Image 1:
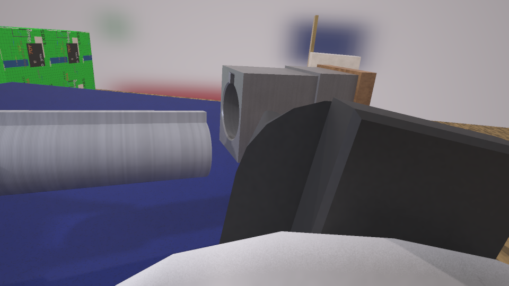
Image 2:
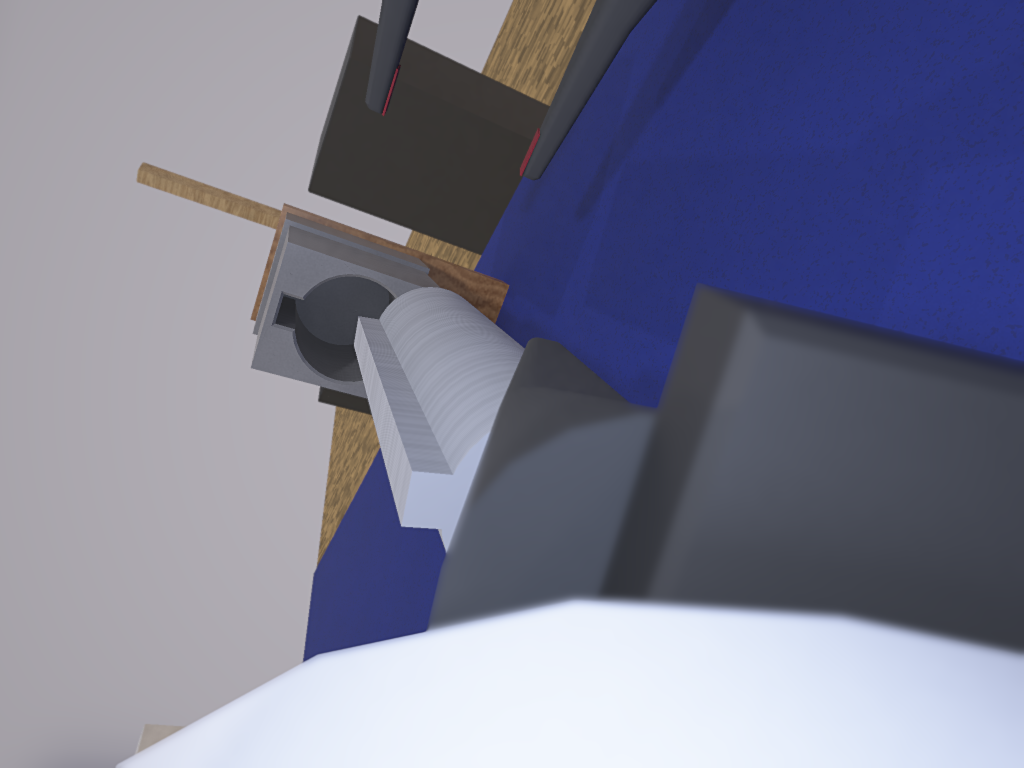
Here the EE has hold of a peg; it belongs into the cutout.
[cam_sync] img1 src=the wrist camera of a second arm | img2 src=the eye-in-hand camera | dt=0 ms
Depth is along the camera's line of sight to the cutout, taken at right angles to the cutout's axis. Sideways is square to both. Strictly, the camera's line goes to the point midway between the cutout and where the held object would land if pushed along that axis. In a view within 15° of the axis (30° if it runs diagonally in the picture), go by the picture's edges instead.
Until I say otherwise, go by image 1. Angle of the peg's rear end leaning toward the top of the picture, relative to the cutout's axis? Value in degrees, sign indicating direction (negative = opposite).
0.7
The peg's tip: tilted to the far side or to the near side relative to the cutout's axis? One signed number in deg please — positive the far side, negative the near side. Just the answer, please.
1.7
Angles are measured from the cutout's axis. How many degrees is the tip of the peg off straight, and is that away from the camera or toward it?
1.7°, away from the camera
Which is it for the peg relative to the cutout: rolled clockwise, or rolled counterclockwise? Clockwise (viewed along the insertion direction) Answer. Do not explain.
Counterclockwise
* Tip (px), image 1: (204, 148)
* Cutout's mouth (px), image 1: (229, 111)
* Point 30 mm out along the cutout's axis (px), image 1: (187, 112)
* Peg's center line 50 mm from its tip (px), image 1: (126, 152)
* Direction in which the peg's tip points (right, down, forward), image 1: [0.91, -0.04, 0.40]
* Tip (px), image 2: (430, 342)
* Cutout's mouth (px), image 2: (352, 331)
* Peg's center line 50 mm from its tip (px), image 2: (458, 382)
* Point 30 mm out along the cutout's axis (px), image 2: (358, 353)
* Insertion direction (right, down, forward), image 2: [-0.29, -0.33, 0.90]
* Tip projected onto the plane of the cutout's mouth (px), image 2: (420, 328)
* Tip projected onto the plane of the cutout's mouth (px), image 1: (231, 146)
